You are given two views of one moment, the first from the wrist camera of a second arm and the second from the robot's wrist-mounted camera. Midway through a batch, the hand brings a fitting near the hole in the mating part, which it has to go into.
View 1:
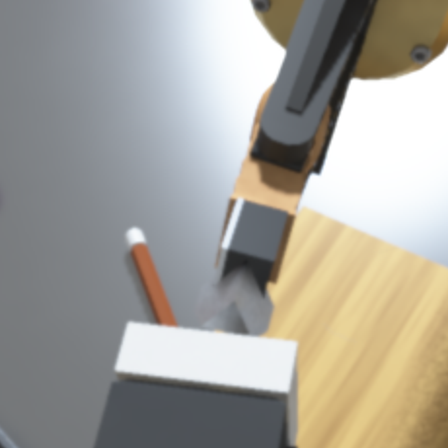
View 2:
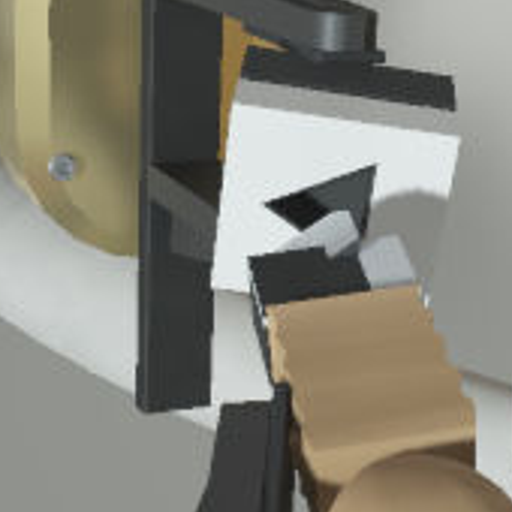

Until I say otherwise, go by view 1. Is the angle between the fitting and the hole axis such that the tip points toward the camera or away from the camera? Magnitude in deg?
Toward, 12.4°
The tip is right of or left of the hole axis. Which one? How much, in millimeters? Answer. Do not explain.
Left, 0.3 mm
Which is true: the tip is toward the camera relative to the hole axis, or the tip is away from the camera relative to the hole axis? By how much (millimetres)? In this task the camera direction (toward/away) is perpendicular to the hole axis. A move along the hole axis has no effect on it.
Toward, 2.0 mm
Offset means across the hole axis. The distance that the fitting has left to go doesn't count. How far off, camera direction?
2.0 mm too close to the camera.
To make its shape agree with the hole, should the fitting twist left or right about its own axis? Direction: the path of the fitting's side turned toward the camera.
Left
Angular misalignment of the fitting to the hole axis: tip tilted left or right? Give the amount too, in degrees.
Left, 3.4°
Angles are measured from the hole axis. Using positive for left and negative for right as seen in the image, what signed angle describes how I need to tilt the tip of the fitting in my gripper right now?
-3.4°
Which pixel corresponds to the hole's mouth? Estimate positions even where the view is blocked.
(218, 379)
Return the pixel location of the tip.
(229, 322)
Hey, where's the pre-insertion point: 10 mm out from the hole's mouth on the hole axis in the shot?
(229, 328)
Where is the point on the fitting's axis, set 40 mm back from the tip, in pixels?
(272, 181)
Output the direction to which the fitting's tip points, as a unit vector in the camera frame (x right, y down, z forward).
[-0.23, 0.73, -0.64]
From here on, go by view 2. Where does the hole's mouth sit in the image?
(332, 214)
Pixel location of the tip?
(313, 247)
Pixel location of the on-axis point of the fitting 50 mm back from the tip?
(405, 507)
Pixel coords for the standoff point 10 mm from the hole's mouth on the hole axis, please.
(329, 249)
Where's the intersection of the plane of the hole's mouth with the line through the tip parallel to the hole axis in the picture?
(317, 212)
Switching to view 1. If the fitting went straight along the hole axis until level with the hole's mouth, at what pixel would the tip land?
(218, 373)
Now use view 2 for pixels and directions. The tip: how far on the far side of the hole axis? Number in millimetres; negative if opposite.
-0.1
